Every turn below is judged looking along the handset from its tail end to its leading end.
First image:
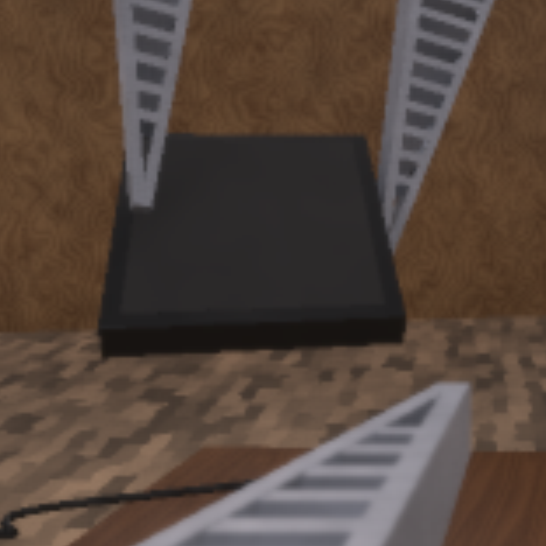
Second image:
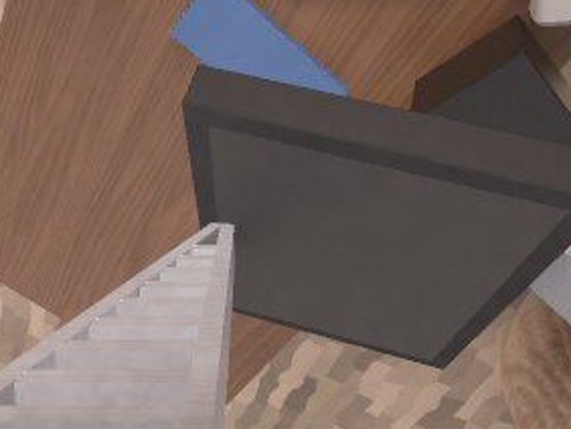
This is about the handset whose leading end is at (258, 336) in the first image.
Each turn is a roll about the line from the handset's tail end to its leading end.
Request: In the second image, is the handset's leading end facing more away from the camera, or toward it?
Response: away

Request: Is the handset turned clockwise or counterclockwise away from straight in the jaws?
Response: clockwise
